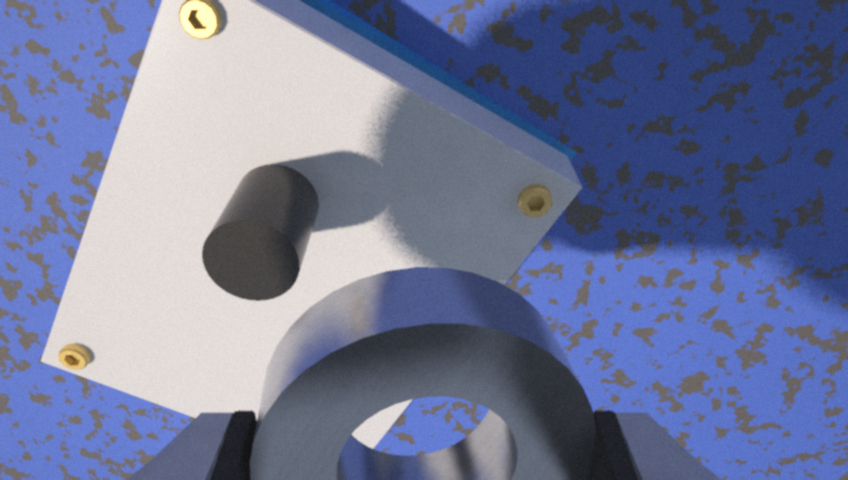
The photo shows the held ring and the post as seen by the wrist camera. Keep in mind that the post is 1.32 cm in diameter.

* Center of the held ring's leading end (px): (416, 397)
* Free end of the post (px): (251, 262)
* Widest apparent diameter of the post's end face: 100 px
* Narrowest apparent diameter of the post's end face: 78 px
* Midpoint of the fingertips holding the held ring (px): (424, 446)
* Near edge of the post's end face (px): (256, 221)
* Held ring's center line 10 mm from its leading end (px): (427, 464)
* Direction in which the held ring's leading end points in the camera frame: [-0.12, -0.44, 0.89]
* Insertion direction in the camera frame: [0.00, -0.52, 0.85]
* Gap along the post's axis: 19.0 mm
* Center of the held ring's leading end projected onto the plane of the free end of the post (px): (418, 297)
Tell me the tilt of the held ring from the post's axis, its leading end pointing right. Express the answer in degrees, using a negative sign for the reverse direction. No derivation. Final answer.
-5.6
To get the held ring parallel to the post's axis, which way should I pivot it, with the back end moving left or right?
Left
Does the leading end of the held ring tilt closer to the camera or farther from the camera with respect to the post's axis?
Farther
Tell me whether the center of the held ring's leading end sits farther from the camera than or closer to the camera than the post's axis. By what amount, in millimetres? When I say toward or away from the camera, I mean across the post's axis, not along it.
Farther, 0.2 mm
